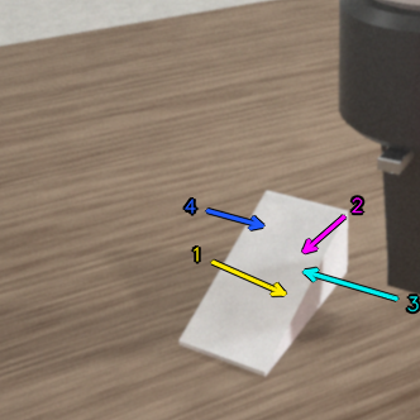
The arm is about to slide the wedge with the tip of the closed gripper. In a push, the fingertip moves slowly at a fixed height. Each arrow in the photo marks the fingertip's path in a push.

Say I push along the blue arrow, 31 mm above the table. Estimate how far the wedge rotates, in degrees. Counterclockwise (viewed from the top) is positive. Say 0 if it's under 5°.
-9
